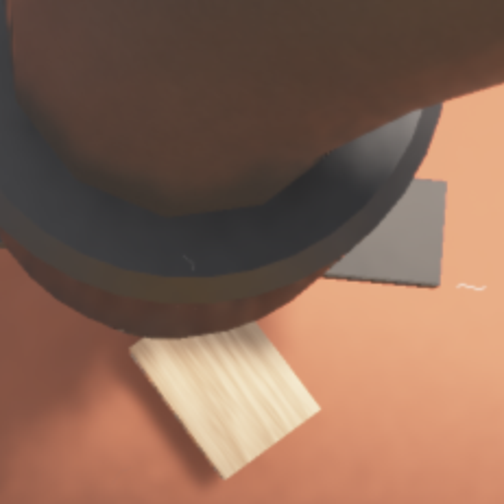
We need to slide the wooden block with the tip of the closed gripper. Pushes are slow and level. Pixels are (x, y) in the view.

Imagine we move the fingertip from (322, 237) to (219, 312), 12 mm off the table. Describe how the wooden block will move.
It slides, and turns counterclockwise by about 25° (seen from above).

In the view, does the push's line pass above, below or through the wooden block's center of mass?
Above it

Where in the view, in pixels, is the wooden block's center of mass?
(222, 380)

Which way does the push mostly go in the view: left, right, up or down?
left
